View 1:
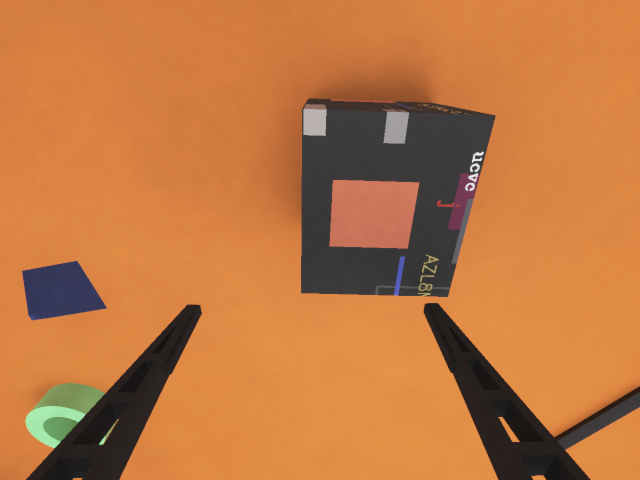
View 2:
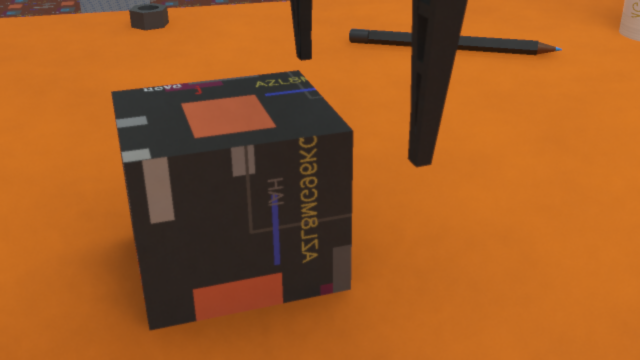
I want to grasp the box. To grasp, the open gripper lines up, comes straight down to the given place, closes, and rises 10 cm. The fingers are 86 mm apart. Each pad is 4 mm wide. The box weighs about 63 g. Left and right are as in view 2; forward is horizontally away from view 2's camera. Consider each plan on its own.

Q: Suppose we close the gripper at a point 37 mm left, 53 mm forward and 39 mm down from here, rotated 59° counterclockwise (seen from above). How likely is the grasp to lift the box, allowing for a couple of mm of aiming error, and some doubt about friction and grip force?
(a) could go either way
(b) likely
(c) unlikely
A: c

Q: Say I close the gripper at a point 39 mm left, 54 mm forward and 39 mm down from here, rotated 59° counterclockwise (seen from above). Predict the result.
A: It slips out as the fingers close.

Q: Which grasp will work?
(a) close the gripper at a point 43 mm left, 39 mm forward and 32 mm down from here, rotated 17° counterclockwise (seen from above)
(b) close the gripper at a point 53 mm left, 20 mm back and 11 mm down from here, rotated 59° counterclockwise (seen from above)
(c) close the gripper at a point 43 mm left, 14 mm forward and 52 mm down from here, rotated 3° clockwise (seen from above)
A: (c)

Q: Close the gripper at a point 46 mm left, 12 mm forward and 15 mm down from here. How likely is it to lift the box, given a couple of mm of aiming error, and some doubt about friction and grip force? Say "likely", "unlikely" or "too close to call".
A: likely

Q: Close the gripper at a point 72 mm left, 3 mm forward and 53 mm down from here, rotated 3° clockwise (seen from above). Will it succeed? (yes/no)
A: yes

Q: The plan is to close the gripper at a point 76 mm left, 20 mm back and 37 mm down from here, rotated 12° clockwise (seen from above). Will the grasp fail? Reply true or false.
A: true

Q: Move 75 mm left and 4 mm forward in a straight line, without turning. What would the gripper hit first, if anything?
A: Nothing

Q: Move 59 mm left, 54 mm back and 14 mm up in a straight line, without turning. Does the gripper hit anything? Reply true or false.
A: false

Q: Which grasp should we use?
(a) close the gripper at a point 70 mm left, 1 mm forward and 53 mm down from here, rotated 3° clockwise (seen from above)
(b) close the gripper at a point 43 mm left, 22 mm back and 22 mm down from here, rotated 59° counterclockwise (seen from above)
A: (a)
